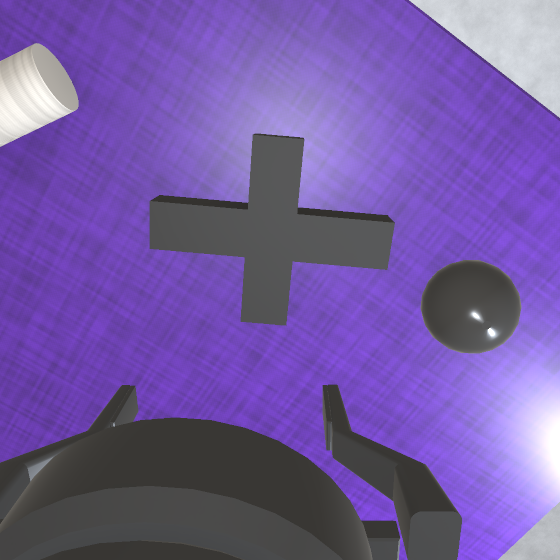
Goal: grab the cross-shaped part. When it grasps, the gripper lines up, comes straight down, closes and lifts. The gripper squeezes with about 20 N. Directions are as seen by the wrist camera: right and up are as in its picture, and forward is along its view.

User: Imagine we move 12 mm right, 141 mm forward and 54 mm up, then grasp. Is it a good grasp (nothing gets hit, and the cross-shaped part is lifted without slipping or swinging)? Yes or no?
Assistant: No

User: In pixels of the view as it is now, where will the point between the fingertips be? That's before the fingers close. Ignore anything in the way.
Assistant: (270, 262)
